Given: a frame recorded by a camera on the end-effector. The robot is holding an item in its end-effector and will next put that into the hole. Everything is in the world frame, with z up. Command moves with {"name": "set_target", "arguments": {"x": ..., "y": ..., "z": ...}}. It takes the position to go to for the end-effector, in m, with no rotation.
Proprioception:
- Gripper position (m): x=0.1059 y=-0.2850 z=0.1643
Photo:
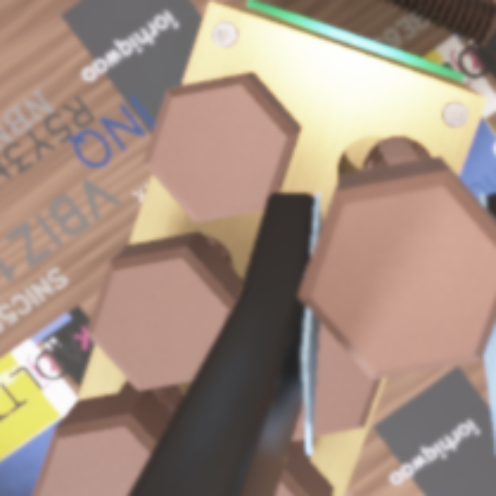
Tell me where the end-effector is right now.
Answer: x=0.1059 y=-0.2850 z=0.1643
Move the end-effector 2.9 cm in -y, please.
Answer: {"name": "set_target", "arguments": {"x": 0.1059, "y": -0.3140, "z": 0.1643}}
